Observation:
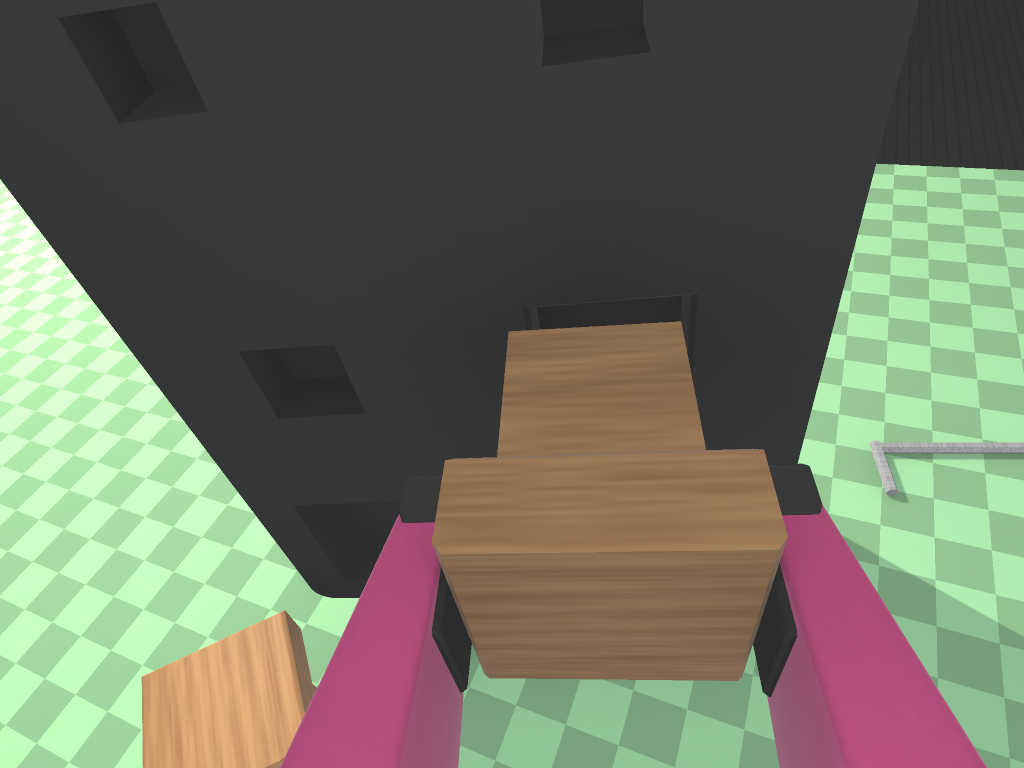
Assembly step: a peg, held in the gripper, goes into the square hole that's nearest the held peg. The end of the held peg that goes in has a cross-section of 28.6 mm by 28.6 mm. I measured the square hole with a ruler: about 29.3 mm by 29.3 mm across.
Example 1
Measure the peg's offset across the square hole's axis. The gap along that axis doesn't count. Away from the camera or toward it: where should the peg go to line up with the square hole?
Away from it

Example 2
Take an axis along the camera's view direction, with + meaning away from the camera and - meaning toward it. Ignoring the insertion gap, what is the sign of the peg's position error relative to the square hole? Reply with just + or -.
-

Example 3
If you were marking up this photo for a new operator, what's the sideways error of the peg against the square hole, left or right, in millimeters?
Left, 3.2 mm
